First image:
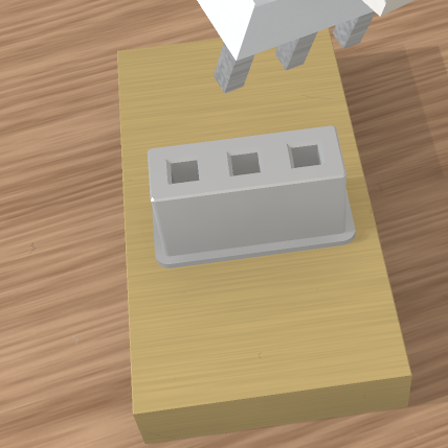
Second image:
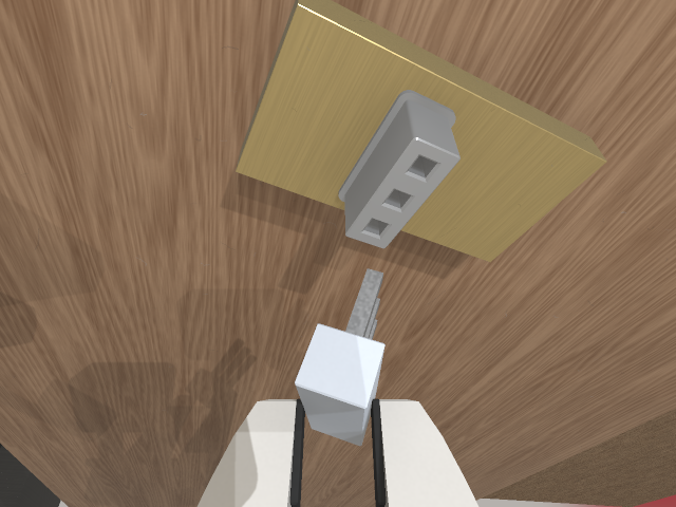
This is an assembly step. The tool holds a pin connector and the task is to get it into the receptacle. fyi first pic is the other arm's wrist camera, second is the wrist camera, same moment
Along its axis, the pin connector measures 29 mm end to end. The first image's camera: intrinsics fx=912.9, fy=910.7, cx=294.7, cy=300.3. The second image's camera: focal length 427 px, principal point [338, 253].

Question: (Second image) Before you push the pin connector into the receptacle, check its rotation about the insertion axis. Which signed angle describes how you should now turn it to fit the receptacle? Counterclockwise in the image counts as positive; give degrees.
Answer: -26°
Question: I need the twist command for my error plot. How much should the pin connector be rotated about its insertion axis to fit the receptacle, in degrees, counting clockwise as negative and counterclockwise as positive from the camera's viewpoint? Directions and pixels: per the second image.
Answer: -26°
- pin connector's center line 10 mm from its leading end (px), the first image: [305, 20]
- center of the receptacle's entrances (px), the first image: [245, 161]
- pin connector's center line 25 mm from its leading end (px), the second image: [339, 401]
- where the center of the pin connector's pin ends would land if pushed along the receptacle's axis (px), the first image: [295, 172]
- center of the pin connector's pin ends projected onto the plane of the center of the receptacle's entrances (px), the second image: [367, 218]
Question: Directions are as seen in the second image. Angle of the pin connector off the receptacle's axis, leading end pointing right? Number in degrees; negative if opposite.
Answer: 20
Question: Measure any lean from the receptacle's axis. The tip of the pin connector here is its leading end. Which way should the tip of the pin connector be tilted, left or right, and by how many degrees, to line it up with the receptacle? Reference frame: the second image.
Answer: Left, 20 degrees
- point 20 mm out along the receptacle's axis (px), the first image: [235, 84]
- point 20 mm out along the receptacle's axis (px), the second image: [405, 256]
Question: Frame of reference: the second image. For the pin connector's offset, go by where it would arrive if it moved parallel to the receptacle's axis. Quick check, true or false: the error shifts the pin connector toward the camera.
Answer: False
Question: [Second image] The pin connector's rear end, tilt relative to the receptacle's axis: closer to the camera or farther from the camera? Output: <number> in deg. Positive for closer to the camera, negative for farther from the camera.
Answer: -5
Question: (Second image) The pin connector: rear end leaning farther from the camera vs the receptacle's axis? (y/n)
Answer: yes
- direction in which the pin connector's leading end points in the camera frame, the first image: [-0.26, 0.37, 0.89]
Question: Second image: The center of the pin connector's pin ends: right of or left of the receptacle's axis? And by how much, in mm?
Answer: left, 9 mm
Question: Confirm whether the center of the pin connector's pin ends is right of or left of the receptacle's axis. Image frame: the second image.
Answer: left
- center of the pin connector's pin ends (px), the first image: [289, 58]
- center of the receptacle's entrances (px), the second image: [397, 200]
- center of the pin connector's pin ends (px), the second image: [372, 300]
